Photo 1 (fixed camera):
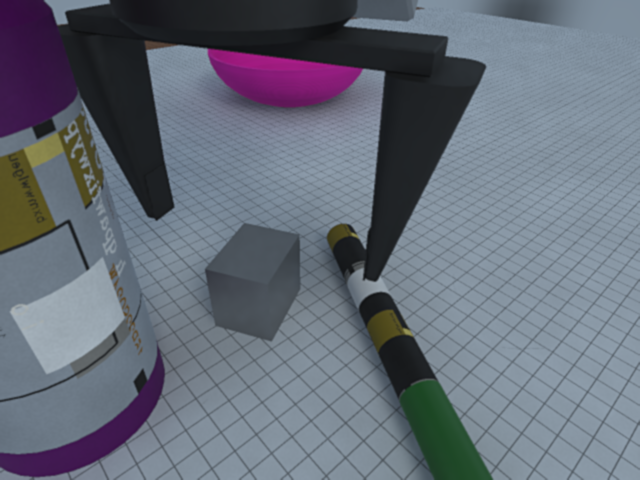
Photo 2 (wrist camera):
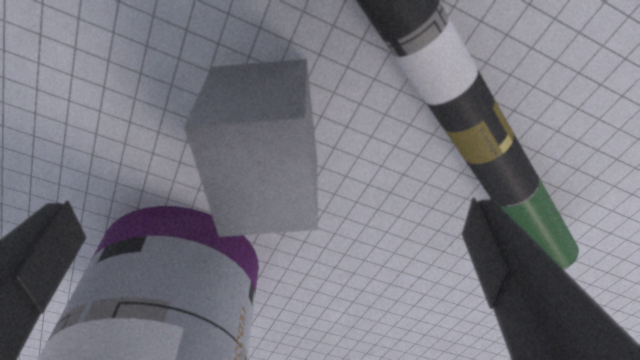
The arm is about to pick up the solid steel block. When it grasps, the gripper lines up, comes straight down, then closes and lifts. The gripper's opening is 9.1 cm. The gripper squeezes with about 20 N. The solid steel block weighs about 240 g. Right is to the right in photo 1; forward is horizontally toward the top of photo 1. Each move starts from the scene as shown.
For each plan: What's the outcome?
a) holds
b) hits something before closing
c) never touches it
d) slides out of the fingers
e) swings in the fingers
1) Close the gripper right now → c
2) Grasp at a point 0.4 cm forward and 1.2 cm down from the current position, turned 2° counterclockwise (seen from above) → a
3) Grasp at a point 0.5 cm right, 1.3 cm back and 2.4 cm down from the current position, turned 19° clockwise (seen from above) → a
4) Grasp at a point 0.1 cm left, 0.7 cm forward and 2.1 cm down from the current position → a
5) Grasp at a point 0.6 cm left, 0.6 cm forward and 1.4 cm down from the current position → a
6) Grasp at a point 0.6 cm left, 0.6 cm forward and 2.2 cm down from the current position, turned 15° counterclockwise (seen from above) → a
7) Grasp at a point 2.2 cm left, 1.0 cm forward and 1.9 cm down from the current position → a
